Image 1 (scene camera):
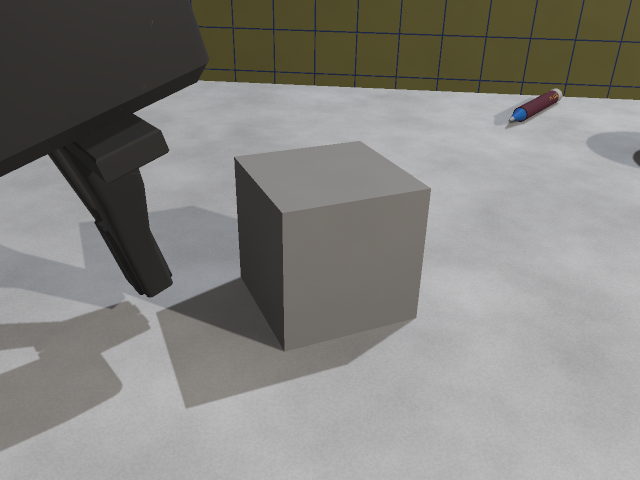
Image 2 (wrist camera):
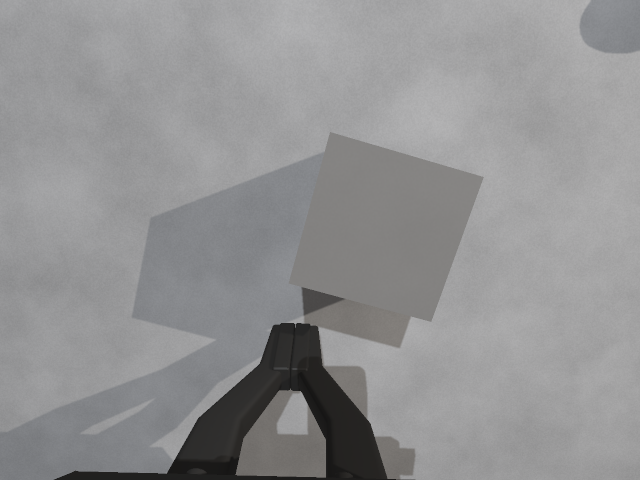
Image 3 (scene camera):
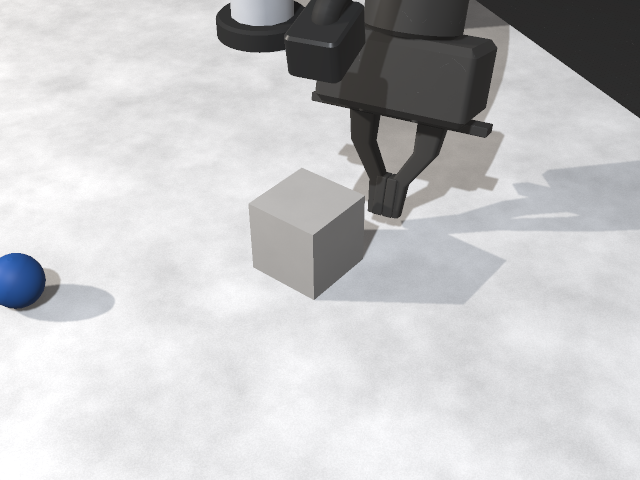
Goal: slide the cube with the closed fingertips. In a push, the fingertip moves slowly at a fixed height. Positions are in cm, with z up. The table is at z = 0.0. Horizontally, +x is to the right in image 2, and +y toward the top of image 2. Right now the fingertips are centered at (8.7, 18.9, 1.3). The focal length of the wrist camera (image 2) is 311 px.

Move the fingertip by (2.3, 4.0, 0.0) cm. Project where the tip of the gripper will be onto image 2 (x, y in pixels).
(347, 248)

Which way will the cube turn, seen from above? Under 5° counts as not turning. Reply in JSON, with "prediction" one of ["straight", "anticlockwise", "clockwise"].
{"prediction": "straight"}
